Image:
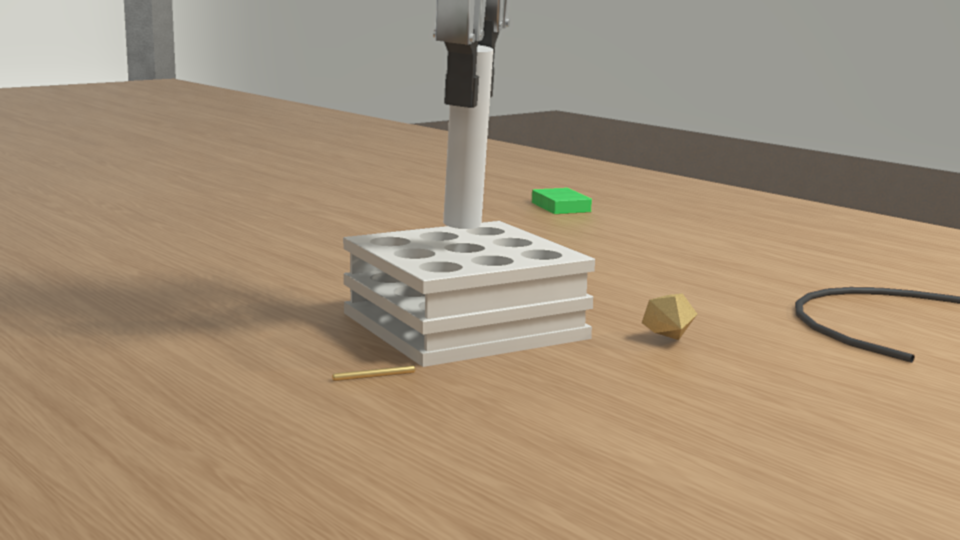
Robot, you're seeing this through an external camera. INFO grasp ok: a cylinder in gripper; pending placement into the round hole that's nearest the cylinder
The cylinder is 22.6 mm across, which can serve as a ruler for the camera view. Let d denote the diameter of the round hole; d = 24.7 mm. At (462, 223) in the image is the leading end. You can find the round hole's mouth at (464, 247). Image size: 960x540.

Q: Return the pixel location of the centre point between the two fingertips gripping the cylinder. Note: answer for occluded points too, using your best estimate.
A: (468, 100)
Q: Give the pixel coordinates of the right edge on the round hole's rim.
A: (485, 248)
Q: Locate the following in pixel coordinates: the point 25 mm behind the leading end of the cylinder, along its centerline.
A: (464, 182)
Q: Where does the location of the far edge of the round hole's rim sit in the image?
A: (464, 242)
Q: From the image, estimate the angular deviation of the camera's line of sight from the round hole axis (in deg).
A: 76
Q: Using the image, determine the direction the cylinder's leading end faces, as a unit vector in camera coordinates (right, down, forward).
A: [-0.06, 0.94, 0.35]
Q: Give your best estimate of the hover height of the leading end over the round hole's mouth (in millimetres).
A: 14.8
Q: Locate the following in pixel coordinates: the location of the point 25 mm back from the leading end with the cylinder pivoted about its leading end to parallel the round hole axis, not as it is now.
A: (462, 181)
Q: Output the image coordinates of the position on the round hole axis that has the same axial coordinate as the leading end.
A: (465, 223)
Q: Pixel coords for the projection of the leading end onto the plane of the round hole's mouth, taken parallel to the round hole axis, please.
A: (461, 247)
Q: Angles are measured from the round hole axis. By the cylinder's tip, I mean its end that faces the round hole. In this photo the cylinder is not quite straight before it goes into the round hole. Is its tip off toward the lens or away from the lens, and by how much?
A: Away from the lens, 5°
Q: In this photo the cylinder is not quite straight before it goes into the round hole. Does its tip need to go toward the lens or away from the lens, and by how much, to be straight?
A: Toward the lens, 5°
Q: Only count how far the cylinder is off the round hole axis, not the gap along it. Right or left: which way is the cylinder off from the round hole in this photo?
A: It's off to the left.
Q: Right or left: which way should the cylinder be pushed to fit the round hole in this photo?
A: It should be pushed to the right.
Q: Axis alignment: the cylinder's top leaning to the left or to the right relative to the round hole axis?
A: Right
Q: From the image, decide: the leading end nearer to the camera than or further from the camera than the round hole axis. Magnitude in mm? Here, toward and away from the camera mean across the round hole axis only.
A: Hard to tell from this view: somewhere between 1.0 mm nearer and 10.0 mm further. A closer look or another angle would help.
